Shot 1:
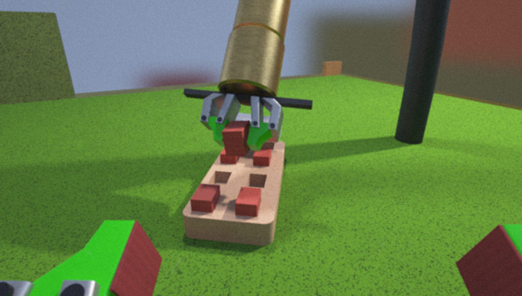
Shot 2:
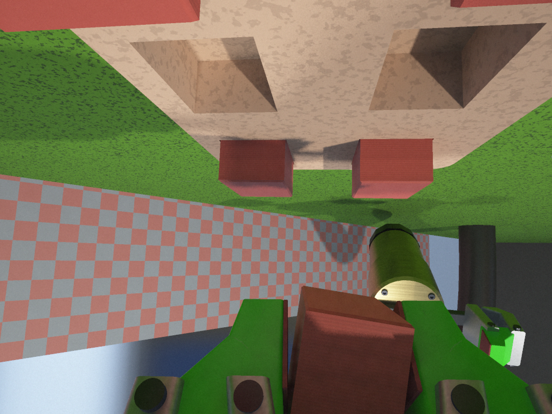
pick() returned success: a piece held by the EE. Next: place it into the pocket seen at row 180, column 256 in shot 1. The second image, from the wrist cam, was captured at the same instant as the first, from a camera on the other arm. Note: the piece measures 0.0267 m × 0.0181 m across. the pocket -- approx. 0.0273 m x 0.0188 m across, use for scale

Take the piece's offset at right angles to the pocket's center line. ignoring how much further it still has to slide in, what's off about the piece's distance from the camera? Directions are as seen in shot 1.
it's too close
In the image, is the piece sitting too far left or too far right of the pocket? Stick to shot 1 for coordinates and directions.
Left
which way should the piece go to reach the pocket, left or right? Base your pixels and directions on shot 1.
right
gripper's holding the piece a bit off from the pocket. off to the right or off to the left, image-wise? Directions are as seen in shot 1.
to the left
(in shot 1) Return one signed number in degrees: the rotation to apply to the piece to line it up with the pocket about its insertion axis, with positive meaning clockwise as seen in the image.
-5
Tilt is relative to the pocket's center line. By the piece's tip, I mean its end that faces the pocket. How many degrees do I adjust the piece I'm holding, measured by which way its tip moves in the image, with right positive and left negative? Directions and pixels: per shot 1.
-8°
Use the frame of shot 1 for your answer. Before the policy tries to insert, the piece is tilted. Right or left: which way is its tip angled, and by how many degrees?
Right, 8 degrees
